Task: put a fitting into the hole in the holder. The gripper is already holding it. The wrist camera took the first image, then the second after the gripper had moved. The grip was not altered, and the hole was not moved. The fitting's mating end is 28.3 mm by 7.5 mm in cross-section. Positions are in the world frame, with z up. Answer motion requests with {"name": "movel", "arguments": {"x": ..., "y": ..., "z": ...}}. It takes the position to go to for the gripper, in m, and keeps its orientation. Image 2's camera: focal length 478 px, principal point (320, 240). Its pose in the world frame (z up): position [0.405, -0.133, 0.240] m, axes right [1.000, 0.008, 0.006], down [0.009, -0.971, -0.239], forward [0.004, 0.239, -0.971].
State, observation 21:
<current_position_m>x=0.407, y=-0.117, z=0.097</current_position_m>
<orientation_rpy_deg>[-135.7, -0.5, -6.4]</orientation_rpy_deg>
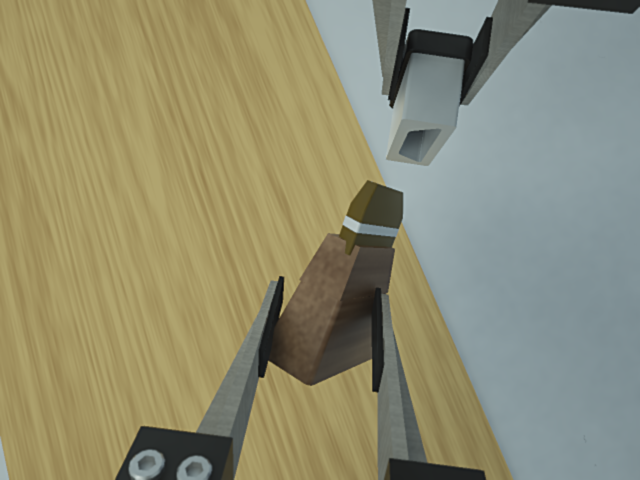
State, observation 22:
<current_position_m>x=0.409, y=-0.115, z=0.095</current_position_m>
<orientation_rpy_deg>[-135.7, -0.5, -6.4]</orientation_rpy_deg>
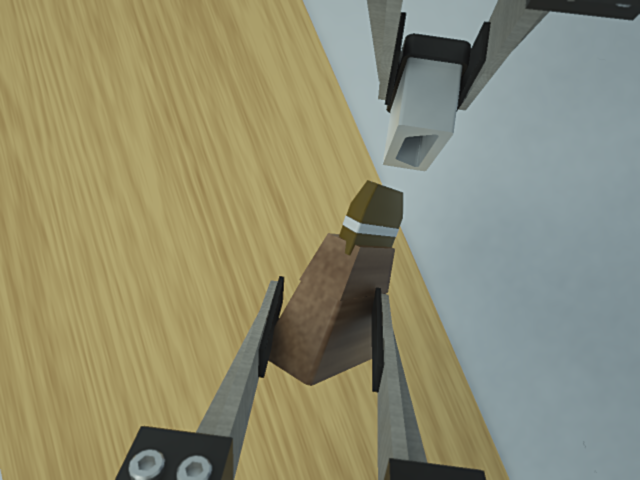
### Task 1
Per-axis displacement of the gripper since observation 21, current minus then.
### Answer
x=0.002, y=0.002, z=-0.002
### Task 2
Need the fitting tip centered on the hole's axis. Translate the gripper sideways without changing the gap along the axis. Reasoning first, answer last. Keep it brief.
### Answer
Now at x=0.409, y=-0.115, z=0.095
Move by x=0.007, y=-0.001, z=0.001
x: 0.409 + 0.007 = 0.416
y: -0.115 - 0.001 = -0.116
z: 0.095 + 0.001 = 0.096
Answer: {"name": "movel", "arguments": {"x": 0.416, "y": -0.116, "z": 0.096}}
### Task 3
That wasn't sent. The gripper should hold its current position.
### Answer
{"name": "movel", "arguments": {"x": 0.409, "y": -0.115, "z": 0.095}}
